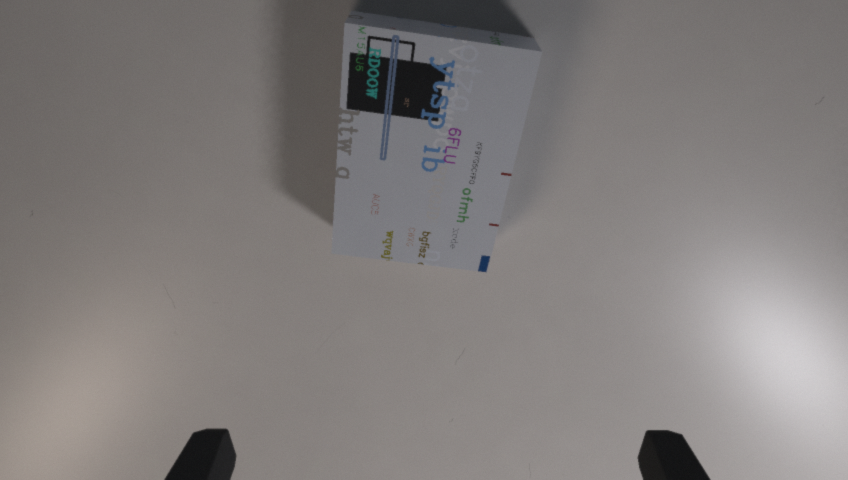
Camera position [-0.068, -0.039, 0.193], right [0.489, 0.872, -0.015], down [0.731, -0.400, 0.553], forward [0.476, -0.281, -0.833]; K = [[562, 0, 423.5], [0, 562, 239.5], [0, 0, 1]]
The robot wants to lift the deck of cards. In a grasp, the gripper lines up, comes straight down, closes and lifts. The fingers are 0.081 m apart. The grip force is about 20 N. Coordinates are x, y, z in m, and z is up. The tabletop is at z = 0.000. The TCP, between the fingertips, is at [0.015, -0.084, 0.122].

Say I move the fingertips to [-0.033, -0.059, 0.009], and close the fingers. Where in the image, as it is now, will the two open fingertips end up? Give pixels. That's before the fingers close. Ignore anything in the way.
[300, 23] and [559, 21]

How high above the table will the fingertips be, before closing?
0.009 m

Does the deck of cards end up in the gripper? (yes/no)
no
